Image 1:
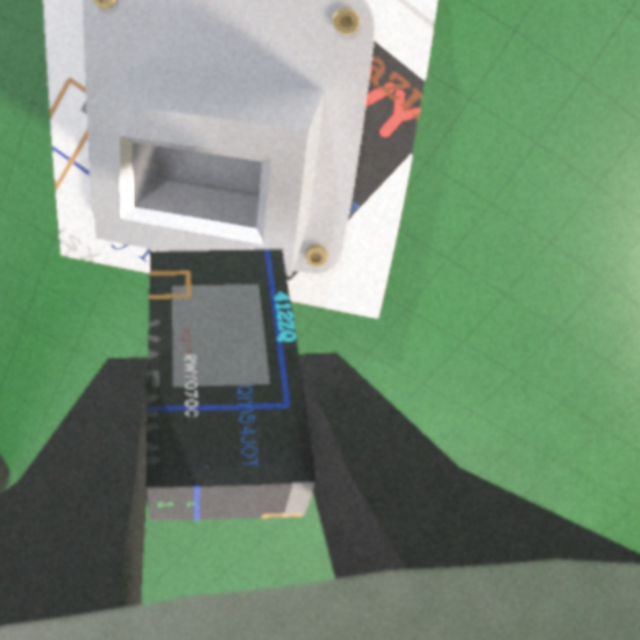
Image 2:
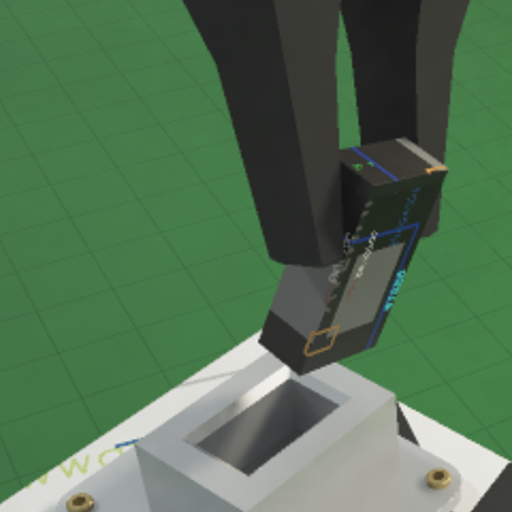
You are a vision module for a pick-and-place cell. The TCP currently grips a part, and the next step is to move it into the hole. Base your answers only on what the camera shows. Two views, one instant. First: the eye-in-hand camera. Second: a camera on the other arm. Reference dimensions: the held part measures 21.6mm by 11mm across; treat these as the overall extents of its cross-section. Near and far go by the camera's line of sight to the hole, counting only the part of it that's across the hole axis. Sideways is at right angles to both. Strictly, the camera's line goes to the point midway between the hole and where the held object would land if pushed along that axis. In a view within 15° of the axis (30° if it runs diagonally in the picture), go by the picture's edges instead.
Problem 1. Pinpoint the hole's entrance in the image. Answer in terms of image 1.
[191, 189]
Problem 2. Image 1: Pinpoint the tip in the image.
[215, 272]
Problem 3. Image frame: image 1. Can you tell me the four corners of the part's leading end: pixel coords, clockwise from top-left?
[149, 250], [282, 247], [276, 292], [152, 295]
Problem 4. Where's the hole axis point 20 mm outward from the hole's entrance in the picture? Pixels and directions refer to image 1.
[155, 244]
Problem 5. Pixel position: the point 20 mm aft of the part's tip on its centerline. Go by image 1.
[222, 370]
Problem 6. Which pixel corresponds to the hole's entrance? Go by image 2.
[268, 418]
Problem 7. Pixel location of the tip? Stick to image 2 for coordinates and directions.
[318, 345]
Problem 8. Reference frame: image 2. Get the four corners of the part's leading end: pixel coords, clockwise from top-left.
[257, 342], [335, 315], [375, 347], [299, 376]
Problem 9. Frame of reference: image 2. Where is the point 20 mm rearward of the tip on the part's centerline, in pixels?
[351, 259]
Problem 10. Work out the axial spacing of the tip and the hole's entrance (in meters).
0.0158 m
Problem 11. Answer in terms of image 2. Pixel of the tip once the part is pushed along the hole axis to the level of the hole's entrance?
[324, 405]
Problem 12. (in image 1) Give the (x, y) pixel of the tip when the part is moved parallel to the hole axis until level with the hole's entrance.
[237, 226]
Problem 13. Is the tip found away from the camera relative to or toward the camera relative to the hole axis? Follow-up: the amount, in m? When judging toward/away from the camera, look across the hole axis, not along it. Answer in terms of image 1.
away, 0.0021 m
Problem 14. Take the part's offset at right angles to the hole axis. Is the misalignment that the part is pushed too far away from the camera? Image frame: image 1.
Yes
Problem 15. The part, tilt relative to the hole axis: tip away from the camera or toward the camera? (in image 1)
toward
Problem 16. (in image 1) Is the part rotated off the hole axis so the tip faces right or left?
left
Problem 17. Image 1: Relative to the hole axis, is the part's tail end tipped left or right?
right
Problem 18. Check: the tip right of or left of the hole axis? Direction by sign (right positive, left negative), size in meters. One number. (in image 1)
0.0108
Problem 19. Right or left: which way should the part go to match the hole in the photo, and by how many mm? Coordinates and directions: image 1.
Left, 10.8 mm
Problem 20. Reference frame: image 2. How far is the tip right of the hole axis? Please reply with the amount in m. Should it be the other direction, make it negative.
0.0109
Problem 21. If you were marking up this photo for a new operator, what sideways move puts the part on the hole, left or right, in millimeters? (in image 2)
Left, 10.9 mm
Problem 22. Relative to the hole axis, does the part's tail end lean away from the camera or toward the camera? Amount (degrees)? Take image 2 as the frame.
away, 2°
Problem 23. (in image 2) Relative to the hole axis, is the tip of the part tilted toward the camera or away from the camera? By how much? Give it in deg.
toward, 2°
